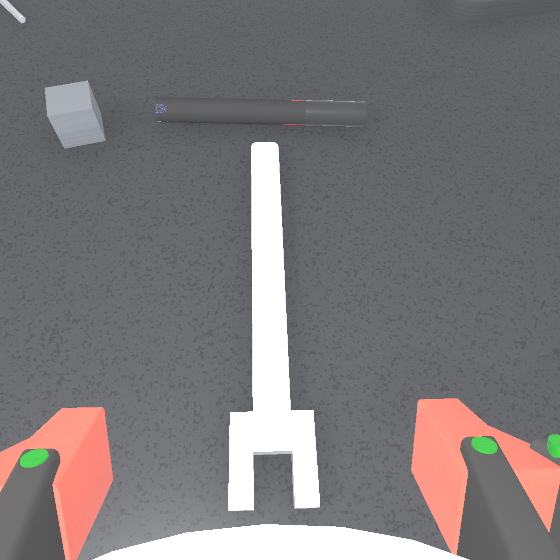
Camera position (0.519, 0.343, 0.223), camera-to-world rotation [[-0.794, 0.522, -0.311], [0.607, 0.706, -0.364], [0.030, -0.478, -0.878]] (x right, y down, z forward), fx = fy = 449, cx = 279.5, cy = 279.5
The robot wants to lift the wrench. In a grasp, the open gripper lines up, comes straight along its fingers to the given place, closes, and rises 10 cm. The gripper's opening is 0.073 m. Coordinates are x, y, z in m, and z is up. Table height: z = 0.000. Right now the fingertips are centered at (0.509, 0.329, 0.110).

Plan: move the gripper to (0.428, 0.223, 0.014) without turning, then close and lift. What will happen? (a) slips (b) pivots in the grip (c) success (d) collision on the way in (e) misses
c
